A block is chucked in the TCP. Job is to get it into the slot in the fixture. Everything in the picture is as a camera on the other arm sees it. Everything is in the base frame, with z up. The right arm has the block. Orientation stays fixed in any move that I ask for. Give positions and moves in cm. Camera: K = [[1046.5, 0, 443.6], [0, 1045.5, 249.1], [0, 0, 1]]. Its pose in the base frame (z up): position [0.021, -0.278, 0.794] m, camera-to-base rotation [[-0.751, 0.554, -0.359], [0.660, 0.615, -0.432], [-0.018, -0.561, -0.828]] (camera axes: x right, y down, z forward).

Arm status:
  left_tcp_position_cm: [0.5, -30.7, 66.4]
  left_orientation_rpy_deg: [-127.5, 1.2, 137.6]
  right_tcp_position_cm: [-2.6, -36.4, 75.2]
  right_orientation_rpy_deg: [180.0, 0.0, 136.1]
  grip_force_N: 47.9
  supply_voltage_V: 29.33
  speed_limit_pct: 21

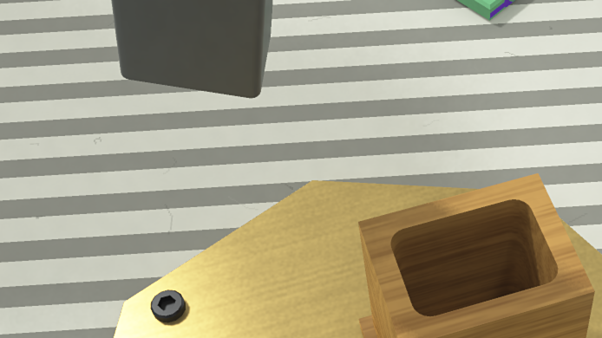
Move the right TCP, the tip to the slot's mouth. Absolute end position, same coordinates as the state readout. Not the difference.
[-4.0, -32.4, 73.3]
